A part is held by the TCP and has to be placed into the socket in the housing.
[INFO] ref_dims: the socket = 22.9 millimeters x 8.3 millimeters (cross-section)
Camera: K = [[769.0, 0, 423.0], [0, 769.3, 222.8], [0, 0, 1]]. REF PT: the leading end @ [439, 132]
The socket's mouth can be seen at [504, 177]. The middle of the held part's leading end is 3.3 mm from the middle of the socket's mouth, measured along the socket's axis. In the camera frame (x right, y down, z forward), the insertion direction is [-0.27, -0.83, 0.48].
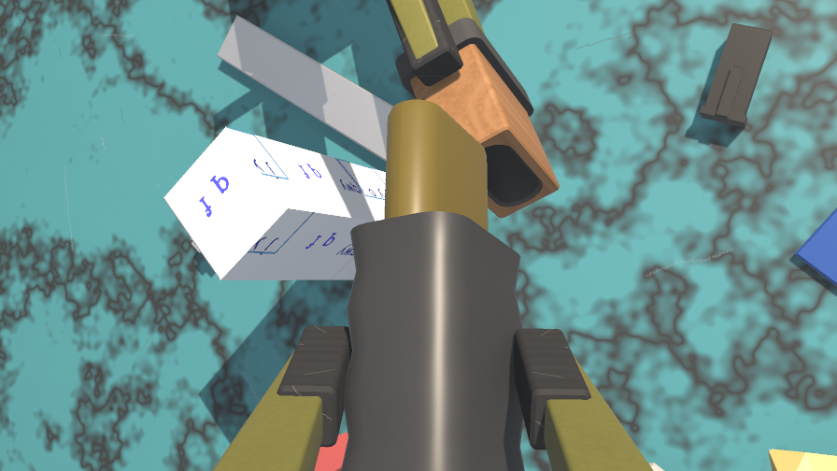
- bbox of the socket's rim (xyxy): [466, 146, 539, 205]
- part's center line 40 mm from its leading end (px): [438, 403]
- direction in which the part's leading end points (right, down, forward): [0.01, -0.94, 0.35]
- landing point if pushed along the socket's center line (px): [433, 115]
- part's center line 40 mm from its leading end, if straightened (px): [530, 380]
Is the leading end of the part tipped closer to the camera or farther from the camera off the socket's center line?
closer
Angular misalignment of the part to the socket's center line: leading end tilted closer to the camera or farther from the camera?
closer
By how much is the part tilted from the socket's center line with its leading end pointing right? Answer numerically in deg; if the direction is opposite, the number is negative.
18
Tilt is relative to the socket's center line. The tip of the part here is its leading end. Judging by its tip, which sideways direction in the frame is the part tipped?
Right
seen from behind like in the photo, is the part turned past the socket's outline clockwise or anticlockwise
anticlockwise
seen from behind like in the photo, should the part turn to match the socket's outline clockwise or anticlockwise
clockwise
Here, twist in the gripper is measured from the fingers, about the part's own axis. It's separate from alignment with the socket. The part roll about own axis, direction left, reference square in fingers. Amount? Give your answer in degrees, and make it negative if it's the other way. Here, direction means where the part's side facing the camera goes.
29
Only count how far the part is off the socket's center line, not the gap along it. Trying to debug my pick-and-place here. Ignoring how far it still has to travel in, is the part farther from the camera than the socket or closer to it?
Closer
